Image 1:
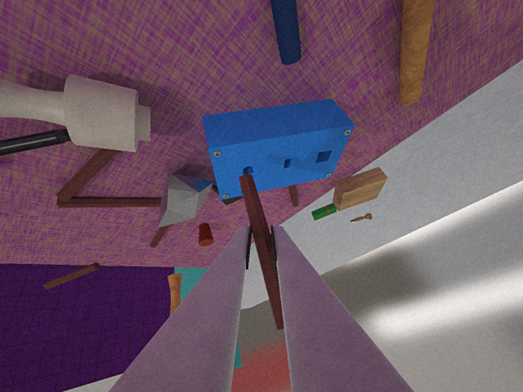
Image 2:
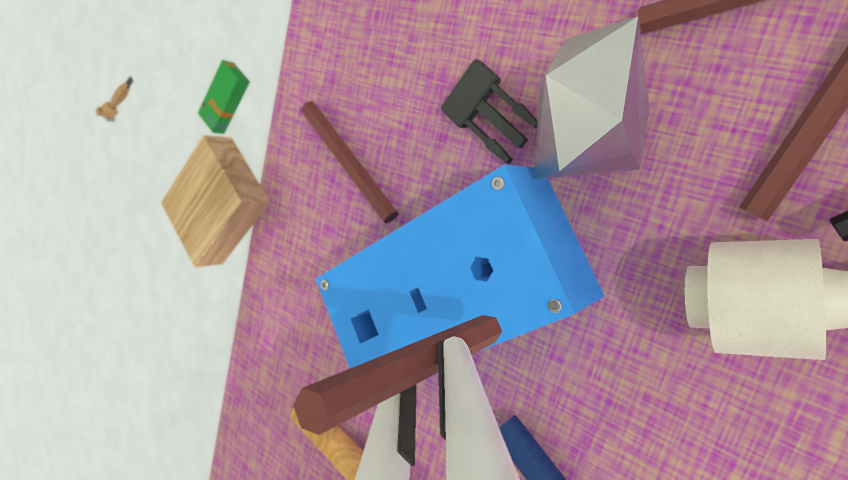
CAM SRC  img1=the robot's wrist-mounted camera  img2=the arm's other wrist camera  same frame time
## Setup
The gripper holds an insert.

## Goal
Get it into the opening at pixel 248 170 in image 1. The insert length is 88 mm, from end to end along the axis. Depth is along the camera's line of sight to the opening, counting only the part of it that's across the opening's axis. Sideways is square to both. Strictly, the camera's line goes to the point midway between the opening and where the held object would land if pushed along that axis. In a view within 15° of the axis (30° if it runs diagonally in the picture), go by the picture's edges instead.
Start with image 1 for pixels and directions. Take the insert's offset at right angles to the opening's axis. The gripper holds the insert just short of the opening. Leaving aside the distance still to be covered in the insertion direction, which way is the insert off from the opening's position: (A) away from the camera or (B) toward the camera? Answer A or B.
B
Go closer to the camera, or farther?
Farther.
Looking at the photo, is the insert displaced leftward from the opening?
Yes
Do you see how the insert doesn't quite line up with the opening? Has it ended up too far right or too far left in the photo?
It's ended up too far left.
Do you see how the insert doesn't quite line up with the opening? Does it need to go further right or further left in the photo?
It needs to go further right.
